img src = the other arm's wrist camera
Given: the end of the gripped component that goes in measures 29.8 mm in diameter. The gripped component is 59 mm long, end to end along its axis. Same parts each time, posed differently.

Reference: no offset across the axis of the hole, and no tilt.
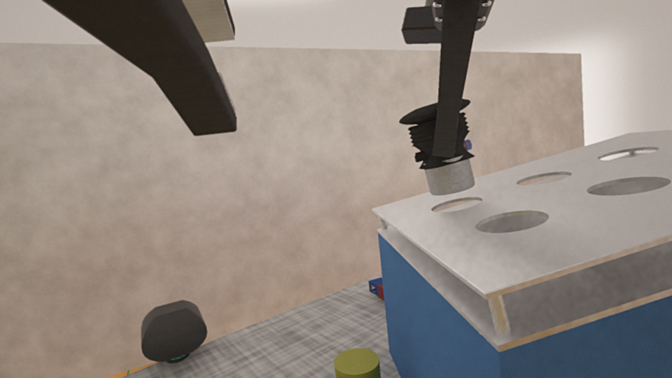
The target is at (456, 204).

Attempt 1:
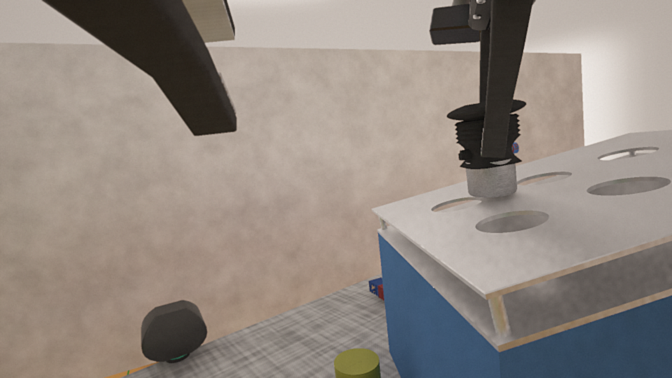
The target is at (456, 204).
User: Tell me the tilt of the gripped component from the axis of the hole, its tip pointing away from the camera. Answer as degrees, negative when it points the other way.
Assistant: +1.1

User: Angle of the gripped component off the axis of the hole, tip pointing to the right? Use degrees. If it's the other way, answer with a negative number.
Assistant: -7.0

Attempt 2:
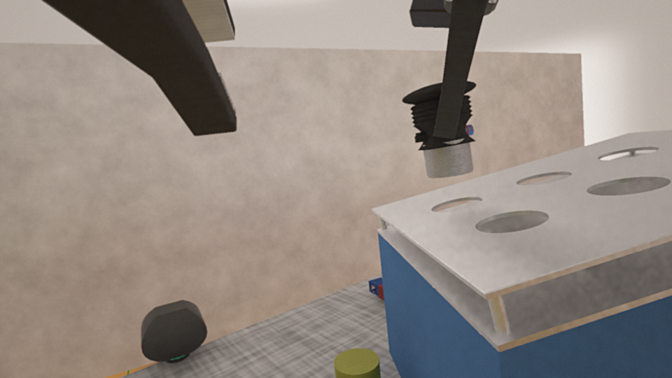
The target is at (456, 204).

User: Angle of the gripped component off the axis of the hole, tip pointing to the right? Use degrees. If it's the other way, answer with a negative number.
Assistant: -4.9

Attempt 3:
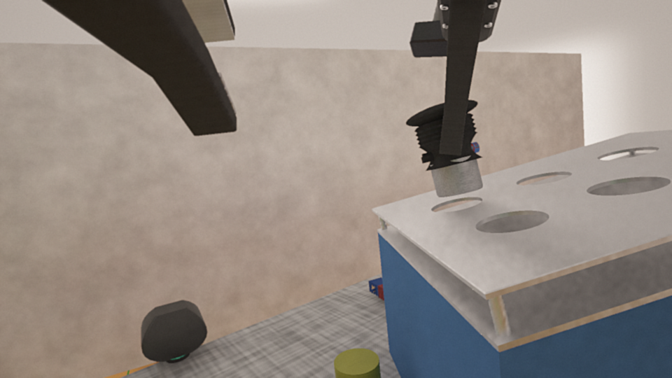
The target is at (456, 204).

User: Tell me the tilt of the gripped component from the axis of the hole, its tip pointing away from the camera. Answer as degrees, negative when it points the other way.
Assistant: -5.7

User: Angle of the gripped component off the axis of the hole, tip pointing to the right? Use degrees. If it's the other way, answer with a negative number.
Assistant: +0.2

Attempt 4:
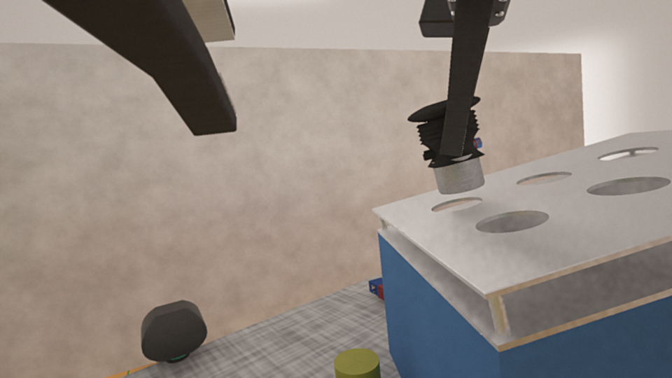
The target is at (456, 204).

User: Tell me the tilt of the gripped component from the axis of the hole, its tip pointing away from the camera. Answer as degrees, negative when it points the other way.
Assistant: 0.0

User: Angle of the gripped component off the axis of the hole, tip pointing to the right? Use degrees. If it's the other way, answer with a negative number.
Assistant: 0.0
